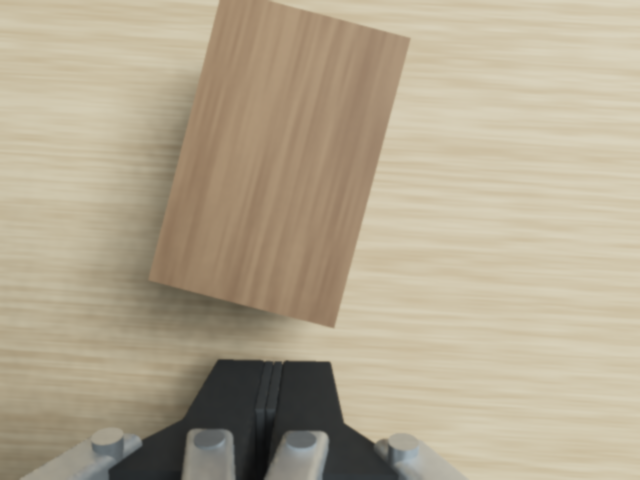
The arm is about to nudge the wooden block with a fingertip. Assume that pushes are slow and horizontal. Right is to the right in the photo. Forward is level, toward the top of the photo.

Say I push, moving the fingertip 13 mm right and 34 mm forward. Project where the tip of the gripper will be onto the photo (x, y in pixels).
[339, 247]

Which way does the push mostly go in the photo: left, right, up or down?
up

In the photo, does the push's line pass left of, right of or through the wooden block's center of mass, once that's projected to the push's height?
Right of it

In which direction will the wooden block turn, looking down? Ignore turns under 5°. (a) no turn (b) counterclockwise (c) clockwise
b
